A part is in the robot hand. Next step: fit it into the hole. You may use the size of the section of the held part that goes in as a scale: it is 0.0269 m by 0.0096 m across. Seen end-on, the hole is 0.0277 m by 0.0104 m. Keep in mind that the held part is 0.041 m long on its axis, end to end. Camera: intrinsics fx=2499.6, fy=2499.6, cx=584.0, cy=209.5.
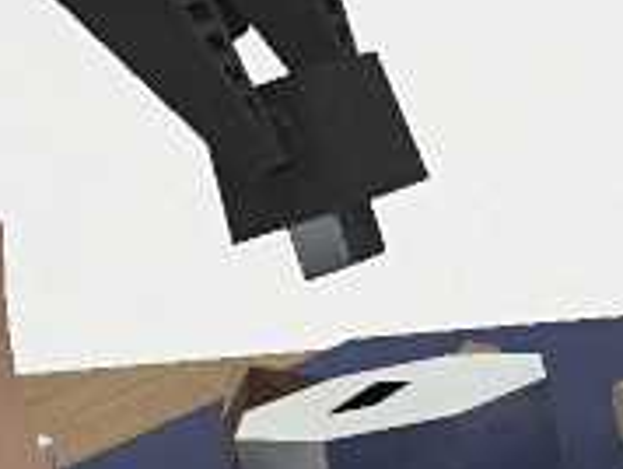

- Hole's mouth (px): [372, 395]
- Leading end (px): [350, 264]
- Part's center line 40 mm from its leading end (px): [289, 81]
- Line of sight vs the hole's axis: 79°
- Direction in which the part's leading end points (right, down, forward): [0.32, 0.95, 0.05]
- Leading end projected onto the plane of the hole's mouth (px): [378, 398]
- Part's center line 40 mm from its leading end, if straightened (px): [312, 76]
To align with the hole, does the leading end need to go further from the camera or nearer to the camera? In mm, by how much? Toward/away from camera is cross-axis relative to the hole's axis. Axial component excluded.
Can't tell exactly from this view: somewhere between 0.0 mm and 17.0 mm further. I'd look again from closer, or from another side.
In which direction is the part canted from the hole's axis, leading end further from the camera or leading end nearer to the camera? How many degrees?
Nearer, 6°
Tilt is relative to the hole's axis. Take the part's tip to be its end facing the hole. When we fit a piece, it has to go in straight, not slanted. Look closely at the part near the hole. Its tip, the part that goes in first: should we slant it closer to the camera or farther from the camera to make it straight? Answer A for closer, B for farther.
B
